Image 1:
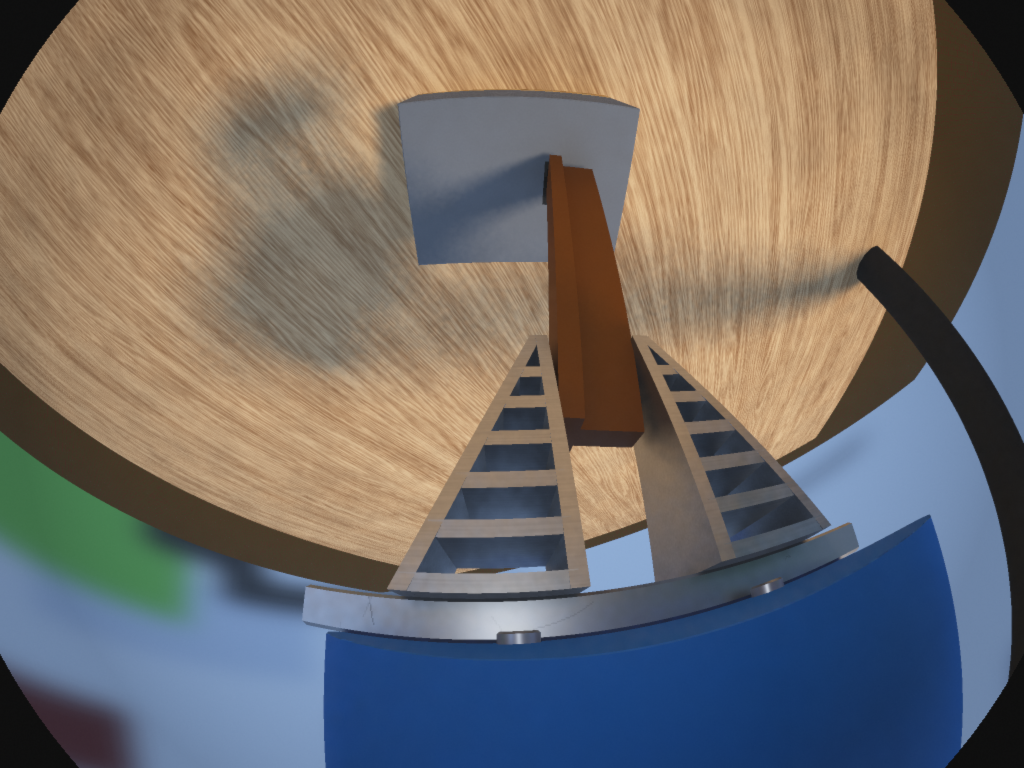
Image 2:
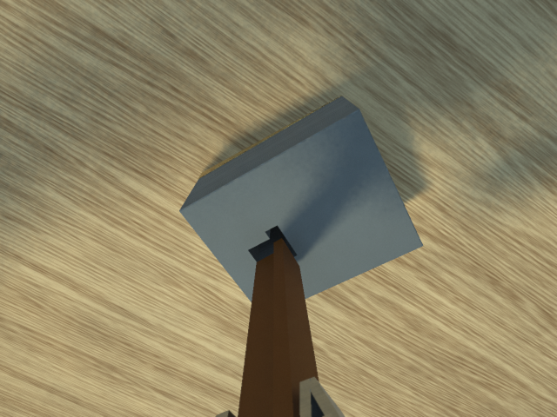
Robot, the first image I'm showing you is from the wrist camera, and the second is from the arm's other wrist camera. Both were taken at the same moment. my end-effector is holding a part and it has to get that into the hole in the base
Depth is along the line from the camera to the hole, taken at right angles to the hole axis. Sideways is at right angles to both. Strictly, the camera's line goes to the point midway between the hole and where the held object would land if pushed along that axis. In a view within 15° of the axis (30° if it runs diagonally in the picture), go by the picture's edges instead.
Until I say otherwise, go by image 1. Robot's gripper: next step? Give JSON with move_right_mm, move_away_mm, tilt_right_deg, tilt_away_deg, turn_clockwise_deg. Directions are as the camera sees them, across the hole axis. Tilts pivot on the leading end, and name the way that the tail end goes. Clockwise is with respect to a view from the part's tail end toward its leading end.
{"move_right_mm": -2.6, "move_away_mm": 4.1, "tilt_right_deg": 9, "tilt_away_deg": -4, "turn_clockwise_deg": 0}
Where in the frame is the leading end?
(569,175)
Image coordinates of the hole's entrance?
(567,184)
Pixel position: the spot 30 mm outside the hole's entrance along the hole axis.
(583,214)
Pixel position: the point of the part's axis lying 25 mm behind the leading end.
(574,207)
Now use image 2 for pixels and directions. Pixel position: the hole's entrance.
(270,249)
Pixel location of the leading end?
(275,260)
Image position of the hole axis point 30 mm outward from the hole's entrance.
(268,291)
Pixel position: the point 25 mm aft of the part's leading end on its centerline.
(275,287)
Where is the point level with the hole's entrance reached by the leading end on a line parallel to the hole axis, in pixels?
(275,256)
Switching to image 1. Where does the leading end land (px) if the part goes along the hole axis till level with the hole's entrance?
(568,173)
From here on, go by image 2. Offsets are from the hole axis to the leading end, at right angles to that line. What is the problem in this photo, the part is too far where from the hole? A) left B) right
B
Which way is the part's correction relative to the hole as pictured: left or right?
Left
